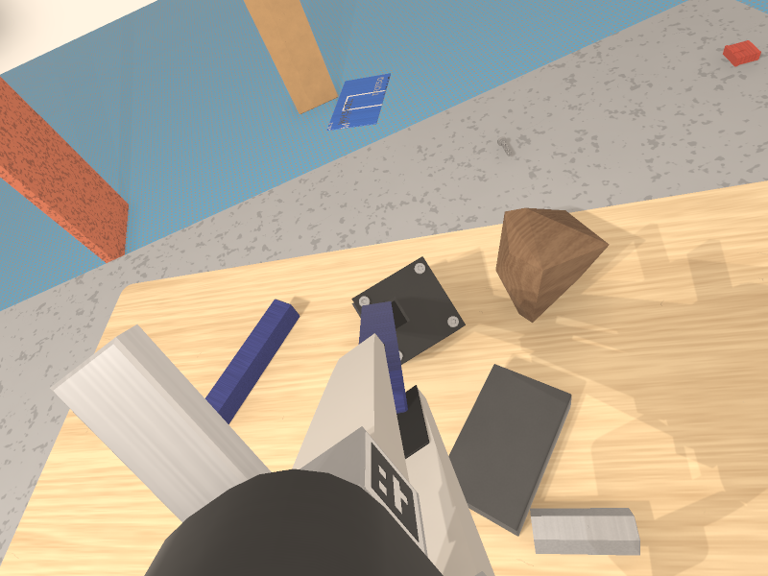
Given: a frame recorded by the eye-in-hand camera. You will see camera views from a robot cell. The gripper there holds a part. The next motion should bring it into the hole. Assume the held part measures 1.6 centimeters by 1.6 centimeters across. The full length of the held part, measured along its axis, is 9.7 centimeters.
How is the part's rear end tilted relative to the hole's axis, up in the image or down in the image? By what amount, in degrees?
20 degrees down

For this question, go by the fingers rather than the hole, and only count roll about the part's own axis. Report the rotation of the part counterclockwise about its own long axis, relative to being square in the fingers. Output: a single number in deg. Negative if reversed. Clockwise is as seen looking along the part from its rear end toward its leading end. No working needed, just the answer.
-28

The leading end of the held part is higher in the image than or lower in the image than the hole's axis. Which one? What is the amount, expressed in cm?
0.15 cm lower

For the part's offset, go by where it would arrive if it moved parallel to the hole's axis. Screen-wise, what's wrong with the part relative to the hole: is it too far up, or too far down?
It's too far down on the screen.

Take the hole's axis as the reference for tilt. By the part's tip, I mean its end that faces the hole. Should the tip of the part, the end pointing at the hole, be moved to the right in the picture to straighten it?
Yes

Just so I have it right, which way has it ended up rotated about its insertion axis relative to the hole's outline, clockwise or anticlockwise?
Clockwise

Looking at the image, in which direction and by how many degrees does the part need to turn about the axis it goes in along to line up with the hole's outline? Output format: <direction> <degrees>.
counterclockwise 22

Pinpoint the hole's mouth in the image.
(390, 315)

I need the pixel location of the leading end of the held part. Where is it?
(378, 316)

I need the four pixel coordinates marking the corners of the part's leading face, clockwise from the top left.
(363, 306), (389, 302), (393, 327), (367, 331)

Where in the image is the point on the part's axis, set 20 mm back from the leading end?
(379, 327)

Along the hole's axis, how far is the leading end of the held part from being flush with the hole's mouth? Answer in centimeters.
Unclear when looking along the axis: roughly 0.20 to 3.00 cm. A side view would help.

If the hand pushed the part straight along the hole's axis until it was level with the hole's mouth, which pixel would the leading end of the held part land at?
(378, 318)
